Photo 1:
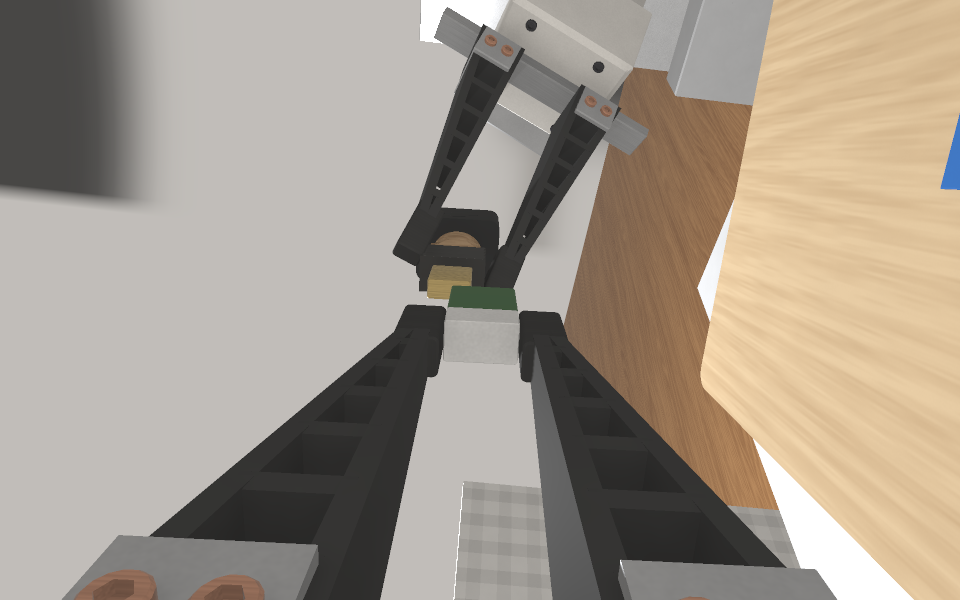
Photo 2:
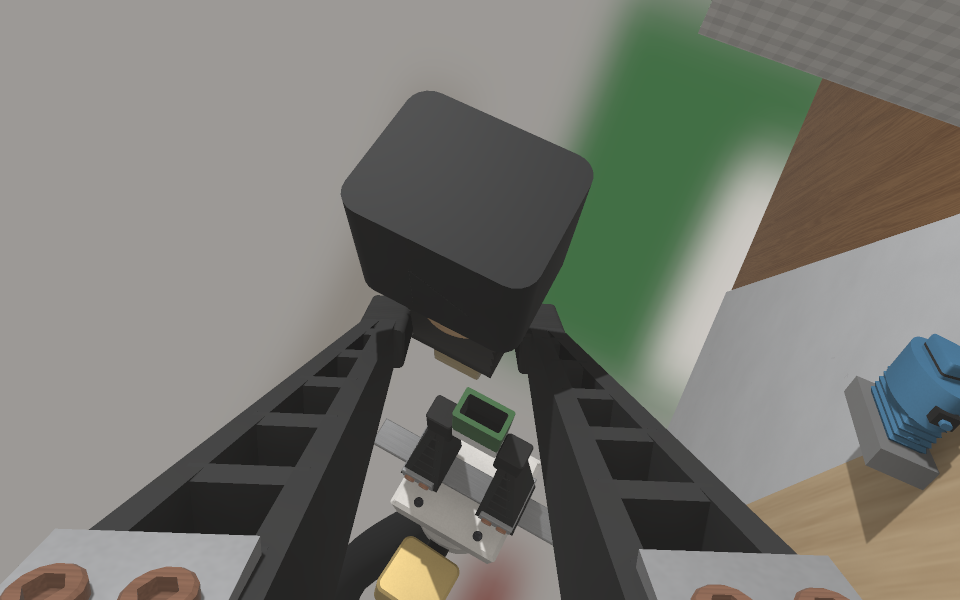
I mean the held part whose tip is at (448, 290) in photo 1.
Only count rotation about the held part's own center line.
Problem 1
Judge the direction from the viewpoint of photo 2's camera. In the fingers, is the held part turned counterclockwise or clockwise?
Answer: clockwise
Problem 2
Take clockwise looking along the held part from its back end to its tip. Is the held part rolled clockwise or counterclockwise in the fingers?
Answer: clockwise
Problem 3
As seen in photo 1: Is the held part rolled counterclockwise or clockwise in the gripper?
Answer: counterclockwise
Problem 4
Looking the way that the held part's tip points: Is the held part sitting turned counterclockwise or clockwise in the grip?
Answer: clockwise
